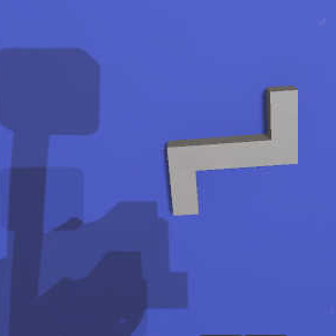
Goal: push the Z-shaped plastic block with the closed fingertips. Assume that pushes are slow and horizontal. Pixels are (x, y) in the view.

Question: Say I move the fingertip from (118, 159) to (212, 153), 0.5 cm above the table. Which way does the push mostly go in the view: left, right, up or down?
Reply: right

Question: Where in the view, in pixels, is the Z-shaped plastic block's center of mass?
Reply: (232, 151)

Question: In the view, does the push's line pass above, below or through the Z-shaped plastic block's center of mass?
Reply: Through it

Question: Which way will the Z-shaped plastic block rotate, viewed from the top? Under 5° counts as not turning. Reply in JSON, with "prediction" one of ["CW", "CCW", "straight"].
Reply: {"prediction": "straight"}
